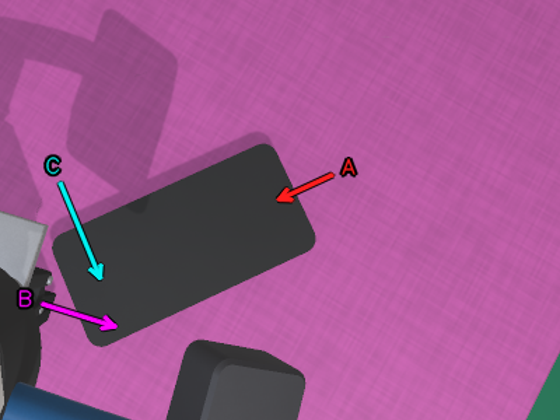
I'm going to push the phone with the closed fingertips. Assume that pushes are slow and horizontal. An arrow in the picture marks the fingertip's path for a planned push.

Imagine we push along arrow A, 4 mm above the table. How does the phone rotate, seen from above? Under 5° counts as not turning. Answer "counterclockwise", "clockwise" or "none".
none
